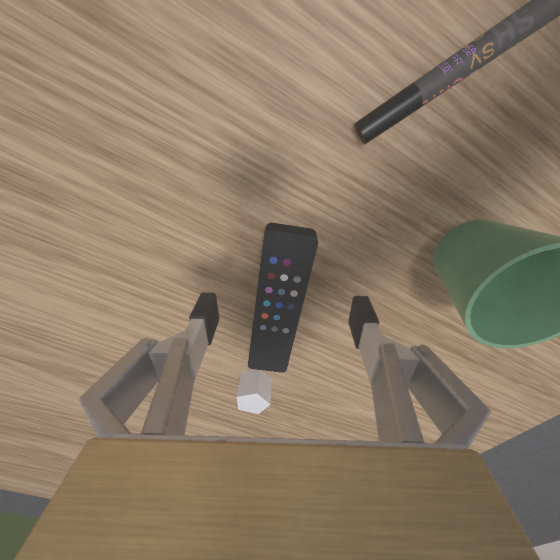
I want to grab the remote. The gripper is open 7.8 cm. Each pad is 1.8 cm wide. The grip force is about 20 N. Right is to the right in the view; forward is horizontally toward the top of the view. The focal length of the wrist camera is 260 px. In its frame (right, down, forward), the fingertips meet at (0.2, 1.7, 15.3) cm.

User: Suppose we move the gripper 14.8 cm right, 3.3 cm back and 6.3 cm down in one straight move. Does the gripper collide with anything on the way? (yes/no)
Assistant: yes
